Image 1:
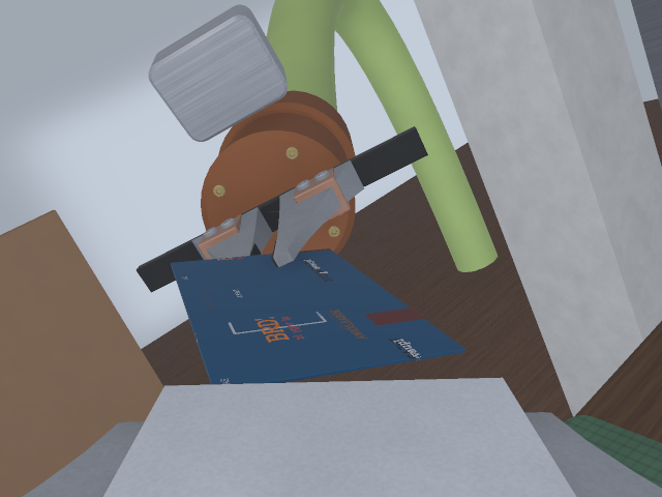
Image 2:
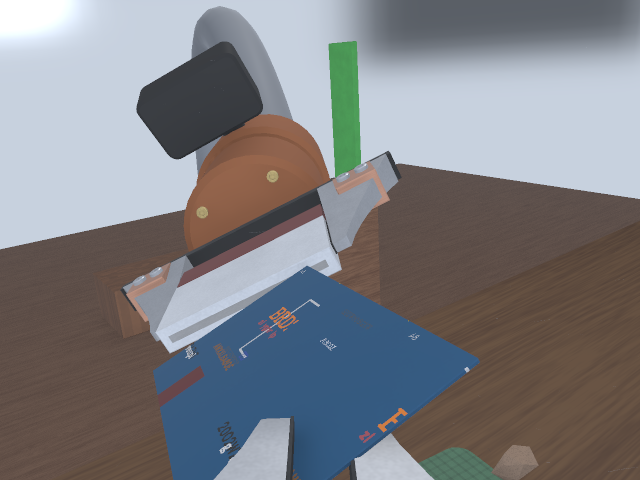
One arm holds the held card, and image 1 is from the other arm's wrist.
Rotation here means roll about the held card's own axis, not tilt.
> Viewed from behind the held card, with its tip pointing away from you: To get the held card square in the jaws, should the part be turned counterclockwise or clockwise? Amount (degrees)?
Clockwise, 29°
